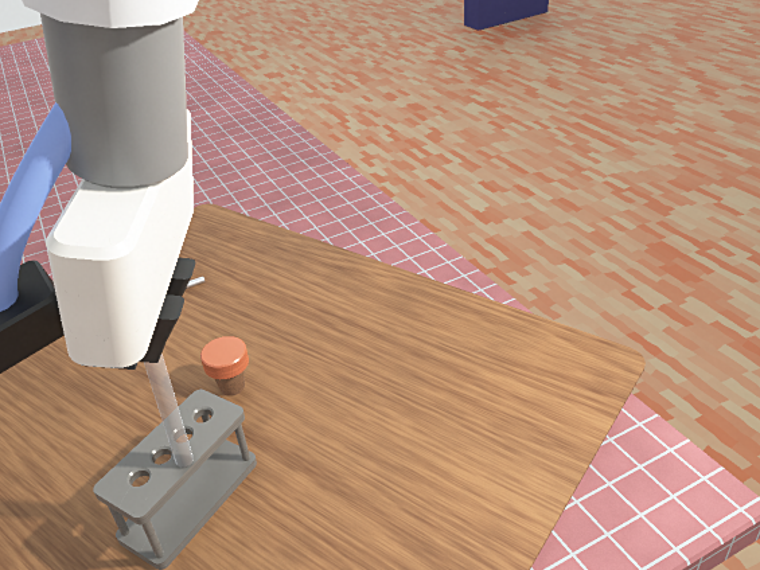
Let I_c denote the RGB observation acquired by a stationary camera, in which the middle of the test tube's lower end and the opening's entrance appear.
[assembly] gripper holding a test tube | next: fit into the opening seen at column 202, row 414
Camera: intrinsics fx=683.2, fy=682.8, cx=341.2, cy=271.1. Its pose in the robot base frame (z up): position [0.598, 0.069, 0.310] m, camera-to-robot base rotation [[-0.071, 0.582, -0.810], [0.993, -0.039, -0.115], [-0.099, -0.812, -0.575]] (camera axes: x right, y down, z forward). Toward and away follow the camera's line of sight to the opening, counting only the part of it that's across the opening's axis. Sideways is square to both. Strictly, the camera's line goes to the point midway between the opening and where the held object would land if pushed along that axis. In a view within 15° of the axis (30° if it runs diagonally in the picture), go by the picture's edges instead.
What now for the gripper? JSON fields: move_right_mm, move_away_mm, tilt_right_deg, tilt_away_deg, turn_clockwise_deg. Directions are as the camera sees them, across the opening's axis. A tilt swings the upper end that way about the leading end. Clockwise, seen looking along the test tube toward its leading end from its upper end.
{"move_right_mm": 17.9, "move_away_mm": 31.1, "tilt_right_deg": -1, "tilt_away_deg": -4, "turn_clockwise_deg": 0}
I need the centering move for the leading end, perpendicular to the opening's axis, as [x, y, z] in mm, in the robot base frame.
[-35.8, 1.6, 0.0]
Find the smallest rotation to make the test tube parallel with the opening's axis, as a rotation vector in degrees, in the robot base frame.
[-1, 4, 0]
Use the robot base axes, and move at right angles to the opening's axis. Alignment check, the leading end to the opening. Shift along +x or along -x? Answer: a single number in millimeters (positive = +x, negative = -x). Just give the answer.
-36
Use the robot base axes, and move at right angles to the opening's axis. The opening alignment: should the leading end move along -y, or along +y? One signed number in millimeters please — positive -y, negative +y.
-2
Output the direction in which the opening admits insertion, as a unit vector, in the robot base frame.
[0.00, 0.00, -1.00]
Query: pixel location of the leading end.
(184, 461)
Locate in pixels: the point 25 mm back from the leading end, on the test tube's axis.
(174, 428)
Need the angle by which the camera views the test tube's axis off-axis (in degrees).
47
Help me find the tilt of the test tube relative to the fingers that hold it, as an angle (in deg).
14
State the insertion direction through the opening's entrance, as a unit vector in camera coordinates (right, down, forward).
[0.10, 0.81, 0.57]
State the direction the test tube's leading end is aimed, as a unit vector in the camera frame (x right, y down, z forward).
[0.10, 0.85, 0.51]
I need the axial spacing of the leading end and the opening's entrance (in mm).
1
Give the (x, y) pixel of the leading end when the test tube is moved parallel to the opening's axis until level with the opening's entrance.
(185, 461)
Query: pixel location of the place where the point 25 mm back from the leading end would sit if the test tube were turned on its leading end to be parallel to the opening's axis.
(174, 431)
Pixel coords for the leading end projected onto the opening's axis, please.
(202, 414)
